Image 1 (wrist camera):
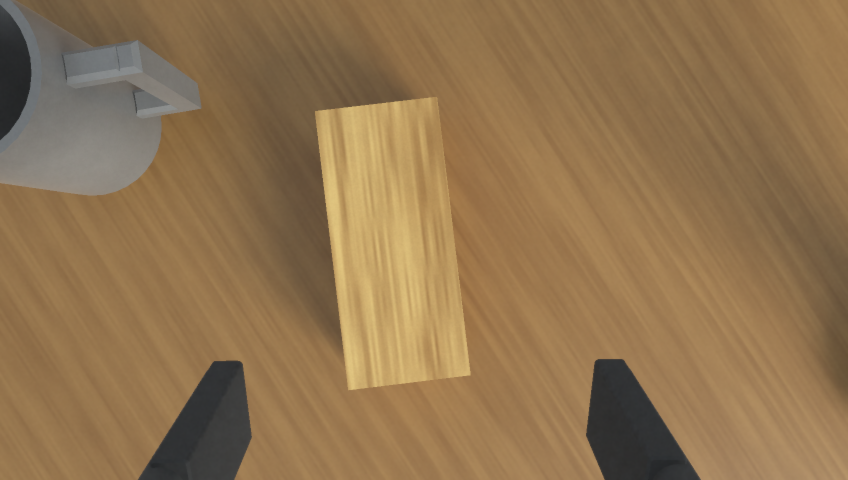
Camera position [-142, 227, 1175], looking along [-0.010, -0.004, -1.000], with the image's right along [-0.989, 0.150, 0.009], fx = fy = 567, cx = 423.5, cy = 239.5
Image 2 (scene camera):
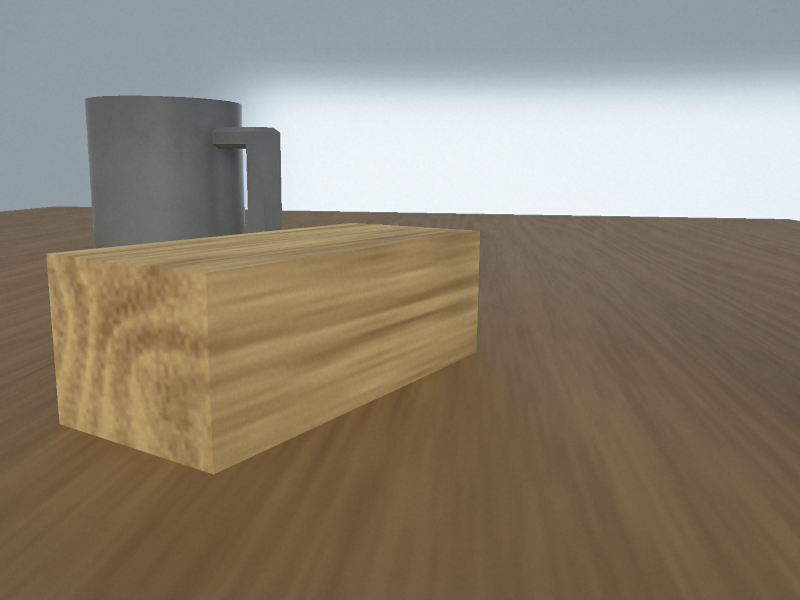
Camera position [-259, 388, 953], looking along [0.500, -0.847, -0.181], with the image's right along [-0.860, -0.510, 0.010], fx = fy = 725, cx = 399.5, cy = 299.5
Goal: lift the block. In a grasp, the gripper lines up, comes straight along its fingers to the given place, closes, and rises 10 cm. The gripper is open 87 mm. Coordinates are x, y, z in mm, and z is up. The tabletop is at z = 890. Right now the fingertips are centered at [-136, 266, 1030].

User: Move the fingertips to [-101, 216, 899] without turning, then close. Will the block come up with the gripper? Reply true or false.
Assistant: false

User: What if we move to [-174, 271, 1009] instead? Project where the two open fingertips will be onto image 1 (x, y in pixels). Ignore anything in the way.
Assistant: [399, 374] and [695, 373]

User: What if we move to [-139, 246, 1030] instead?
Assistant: [246, 321] and [587, 319]

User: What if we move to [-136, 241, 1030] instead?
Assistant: [233, 302] and [574, 301]

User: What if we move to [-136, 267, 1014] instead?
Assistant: [265, 387] and [572, 385]
